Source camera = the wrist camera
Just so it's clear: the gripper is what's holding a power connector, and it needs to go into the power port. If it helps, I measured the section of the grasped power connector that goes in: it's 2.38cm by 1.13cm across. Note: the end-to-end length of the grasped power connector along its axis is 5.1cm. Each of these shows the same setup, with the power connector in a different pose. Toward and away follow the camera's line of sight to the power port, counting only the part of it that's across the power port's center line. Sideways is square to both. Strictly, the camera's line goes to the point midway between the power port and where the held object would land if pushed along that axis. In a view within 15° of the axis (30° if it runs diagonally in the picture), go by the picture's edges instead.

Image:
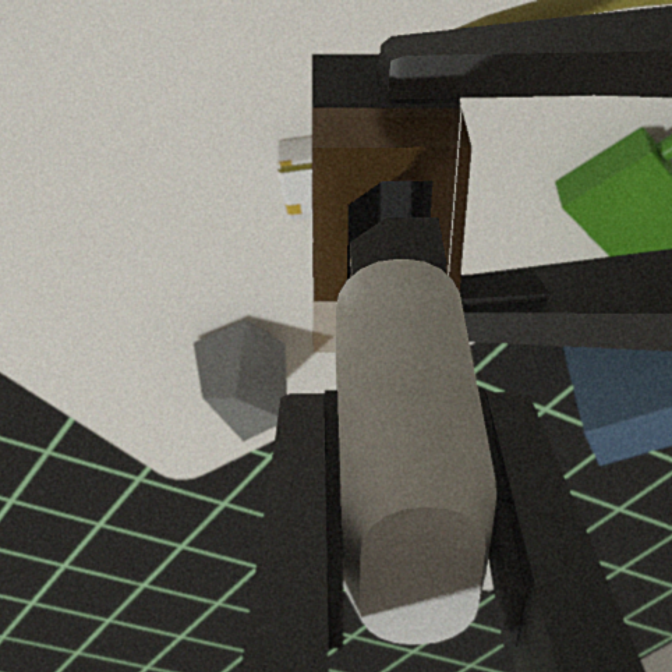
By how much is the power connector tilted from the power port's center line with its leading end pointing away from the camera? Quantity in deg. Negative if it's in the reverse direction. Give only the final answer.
0.0
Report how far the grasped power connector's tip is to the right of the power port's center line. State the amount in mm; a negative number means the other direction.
0.0
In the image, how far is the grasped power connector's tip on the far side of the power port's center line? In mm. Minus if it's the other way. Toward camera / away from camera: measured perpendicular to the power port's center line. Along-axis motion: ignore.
0.0
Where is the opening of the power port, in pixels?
x=387, y=256

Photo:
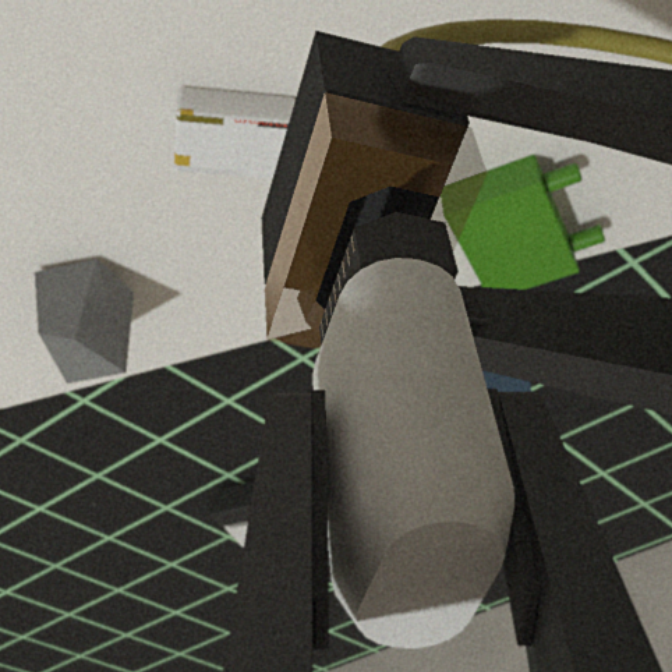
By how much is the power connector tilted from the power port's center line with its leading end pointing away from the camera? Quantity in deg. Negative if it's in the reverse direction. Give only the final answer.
0.0
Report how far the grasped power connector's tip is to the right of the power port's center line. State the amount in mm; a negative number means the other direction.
0.0
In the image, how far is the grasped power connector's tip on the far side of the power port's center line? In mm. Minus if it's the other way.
0.0
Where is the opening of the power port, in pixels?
x=371, y=260

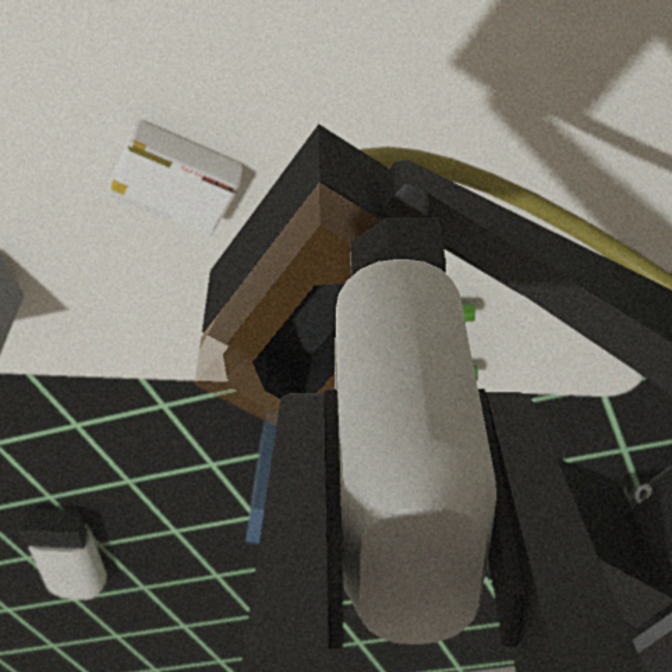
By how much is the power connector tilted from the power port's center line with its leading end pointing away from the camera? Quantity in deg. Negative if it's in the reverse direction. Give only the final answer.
0.0
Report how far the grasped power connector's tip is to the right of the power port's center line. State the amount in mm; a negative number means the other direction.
+11.3
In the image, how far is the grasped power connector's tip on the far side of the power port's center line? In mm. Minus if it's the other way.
-13.6
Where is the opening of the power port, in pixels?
x=314, y=342

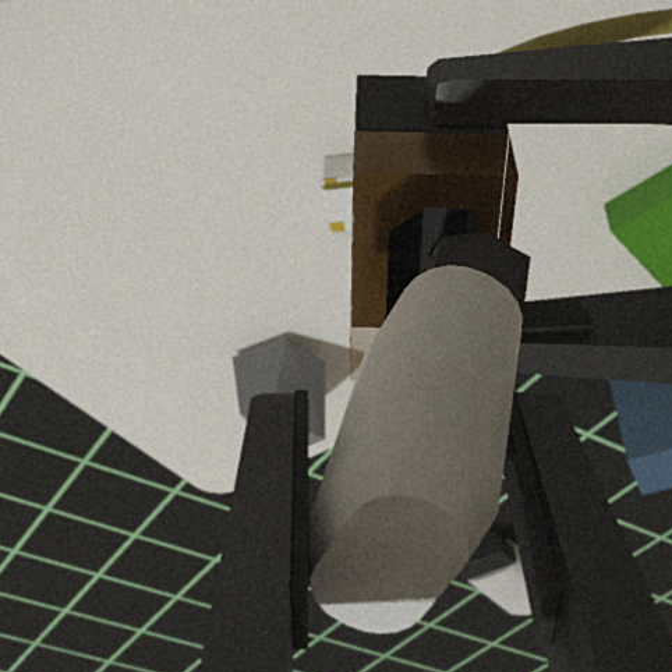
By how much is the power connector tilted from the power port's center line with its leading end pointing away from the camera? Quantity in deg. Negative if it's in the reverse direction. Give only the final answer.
+3.1
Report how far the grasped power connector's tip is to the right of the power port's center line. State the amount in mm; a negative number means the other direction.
+2.7
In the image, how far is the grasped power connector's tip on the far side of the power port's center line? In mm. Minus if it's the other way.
+0.7
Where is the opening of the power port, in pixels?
x=428, y=285

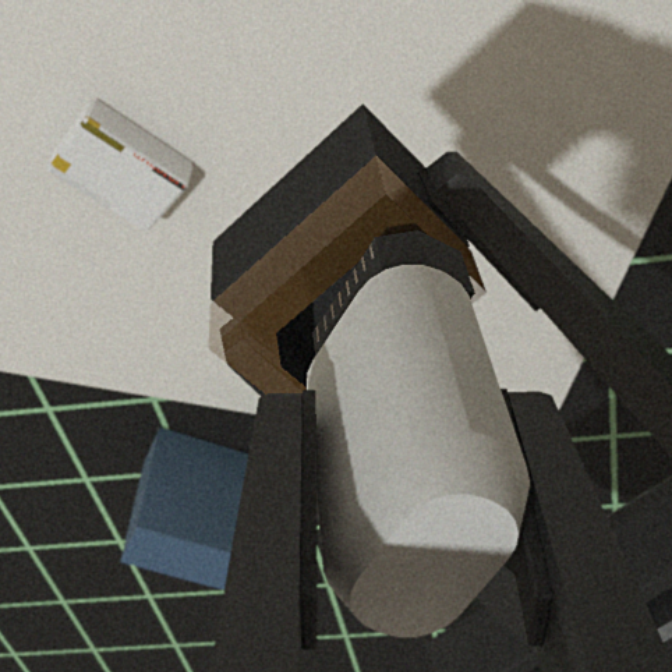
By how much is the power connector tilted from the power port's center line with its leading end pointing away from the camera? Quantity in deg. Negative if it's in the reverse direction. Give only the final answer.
0.0
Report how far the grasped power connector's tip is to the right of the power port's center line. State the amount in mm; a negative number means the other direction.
+4.8
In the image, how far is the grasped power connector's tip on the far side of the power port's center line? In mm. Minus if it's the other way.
-4.3
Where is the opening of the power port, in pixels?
x=346, y=320

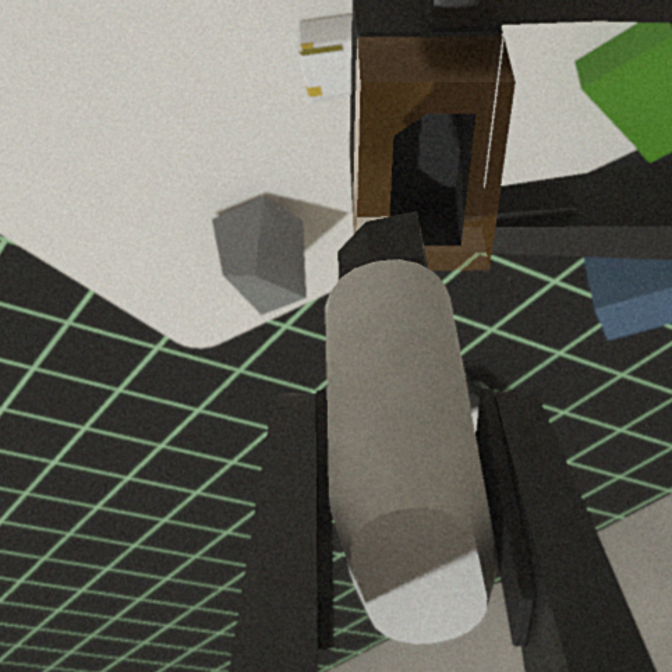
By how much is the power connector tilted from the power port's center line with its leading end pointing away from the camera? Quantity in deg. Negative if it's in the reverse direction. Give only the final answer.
+8.2
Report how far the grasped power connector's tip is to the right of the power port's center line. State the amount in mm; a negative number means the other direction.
-7.1
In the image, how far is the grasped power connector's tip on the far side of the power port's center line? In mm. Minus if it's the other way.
+1.0
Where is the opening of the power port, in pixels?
x=429, y=183

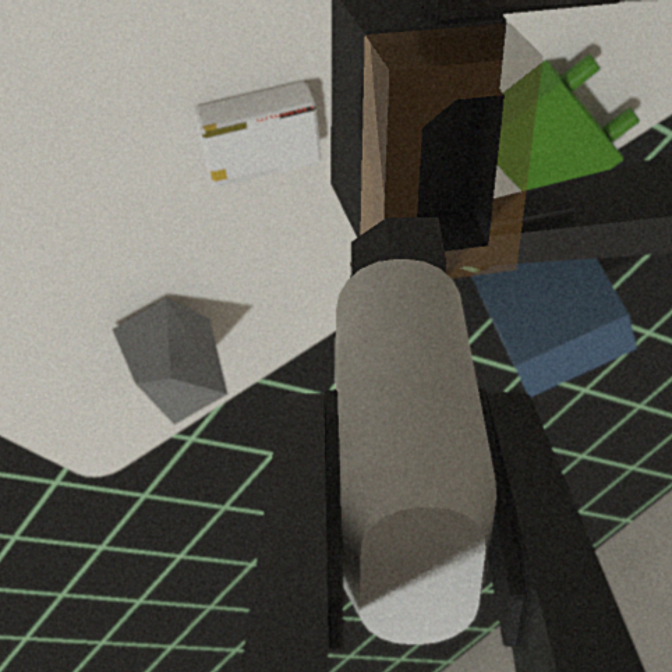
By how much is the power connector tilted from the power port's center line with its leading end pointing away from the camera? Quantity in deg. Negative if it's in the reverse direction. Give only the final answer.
+6.7
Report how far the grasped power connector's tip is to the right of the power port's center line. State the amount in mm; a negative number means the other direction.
-15.9
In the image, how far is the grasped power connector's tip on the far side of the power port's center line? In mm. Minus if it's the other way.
+1.9
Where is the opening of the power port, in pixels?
x=457, y=178

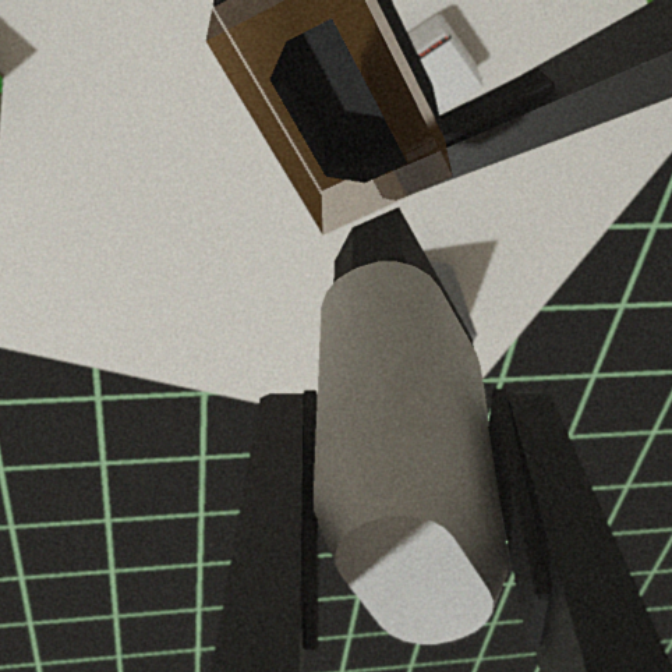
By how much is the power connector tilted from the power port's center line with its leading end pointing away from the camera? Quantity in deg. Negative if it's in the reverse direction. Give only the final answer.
-0.9
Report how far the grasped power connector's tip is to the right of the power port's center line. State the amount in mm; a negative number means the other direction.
+6.8
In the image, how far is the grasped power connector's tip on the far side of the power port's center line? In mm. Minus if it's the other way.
+17.5
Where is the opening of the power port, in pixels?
x=334, y=111
